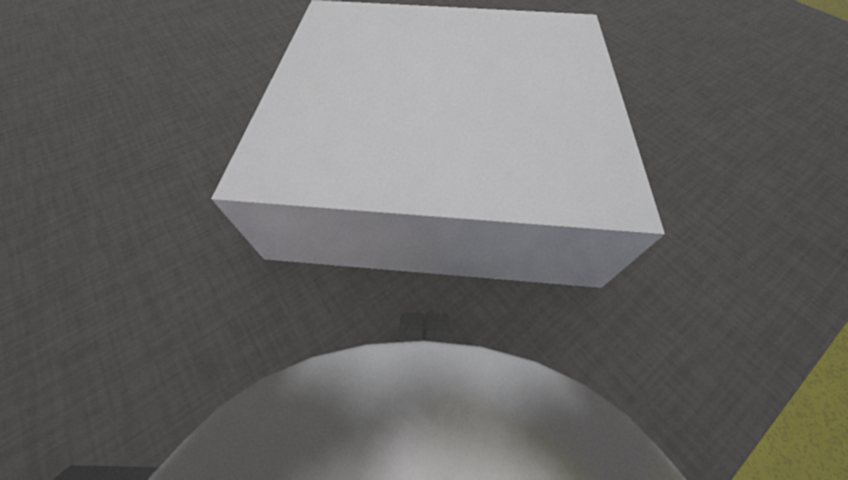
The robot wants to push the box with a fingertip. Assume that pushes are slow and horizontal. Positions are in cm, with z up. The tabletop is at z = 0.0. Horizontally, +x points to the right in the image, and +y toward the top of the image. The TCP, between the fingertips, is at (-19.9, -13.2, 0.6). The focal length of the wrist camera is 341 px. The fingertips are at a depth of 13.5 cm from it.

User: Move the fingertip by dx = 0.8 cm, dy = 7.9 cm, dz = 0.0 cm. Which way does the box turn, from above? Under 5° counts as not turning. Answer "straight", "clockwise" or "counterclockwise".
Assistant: straight
